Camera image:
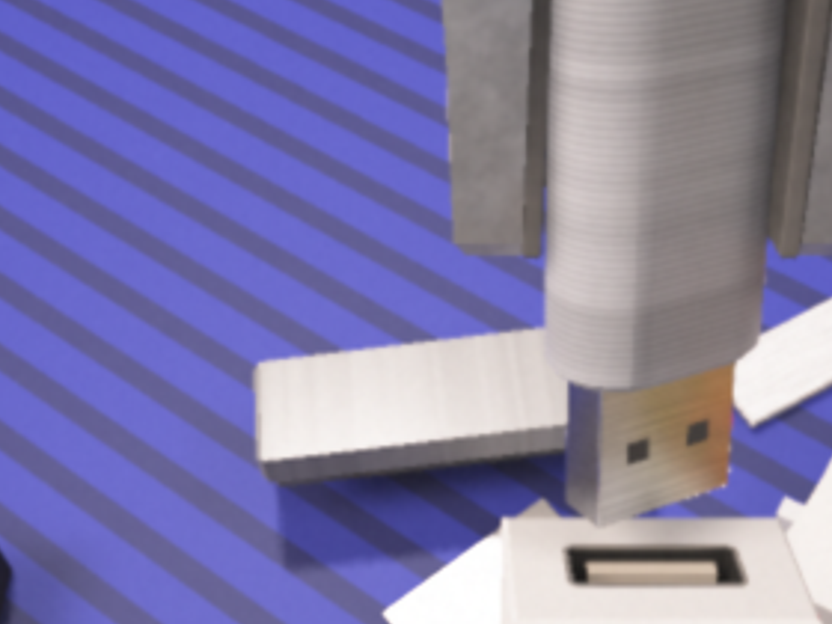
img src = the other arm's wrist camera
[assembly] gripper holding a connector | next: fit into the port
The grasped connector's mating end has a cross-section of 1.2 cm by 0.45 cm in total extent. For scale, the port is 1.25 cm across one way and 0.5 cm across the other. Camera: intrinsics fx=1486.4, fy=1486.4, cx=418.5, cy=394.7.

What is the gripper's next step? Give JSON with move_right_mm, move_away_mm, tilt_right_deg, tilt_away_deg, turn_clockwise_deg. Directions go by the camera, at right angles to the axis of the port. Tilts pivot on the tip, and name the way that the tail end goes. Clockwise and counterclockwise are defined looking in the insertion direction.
{"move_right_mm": 0.9, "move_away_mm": -4.0, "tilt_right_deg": 2, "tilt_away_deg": 1, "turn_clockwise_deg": 28}

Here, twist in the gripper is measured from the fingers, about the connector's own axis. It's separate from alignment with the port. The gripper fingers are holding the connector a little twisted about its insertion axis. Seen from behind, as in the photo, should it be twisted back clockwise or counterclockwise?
Clockwise

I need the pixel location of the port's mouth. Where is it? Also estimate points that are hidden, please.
x=653, y=565

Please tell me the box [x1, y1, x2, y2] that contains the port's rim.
[566, 547, 744, 584]

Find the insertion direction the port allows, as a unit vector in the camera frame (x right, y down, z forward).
[0.00, 0.89, 0.45]

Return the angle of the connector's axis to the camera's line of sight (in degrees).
58.4

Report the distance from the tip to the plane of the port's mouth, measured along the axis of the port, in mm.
3.7

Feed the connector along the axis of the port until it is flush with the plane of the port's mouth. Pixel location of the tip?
x=644, y=536

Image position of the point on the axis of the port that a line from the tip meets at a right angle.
x=657, y=523
